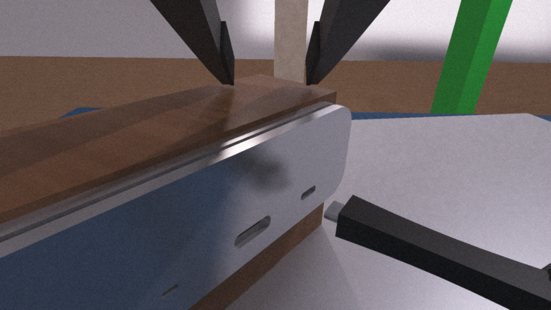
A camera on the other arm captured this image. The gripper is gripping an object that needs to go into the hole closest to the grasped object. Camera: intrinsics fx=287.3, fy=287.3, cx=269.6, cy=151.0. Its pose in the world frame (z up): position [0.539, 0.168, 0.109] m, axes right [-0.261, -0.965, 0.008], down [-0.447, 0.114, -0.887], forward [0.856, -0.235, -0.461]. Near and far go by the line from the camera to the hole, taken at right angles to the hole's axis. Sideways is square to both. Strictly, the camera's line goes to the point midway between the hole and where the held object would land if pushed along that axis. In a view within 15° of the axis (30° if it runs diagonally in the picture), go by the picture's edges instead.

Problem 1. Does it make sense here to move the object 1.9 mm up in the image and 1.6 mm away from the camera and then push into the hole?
No. Swing the object's tail end 5° down in the image and 6° toward the camera, pivoting on its tip. Then make that move, and guide it straight in.

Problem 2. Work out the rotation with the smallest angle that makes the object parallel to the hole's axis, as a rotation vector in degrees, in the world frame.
[0, 0, -8]

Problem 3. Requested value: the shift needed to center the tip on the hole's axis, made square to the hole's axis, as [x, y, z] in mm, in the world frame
[1.3, -2.1, 0.4]

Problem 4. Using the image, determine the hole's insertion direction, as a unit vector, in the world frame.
[0.85, 0.52, 0.00]
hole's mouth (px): [308, 192]
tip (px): [329, 208]
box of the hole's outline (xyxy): [300, 185, 315, 200]
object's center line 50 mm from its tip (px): [492, 276]
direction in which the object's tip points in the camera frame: [-0.81, -0.28, 0.51]
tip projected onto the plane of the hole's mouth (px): [304, 196]
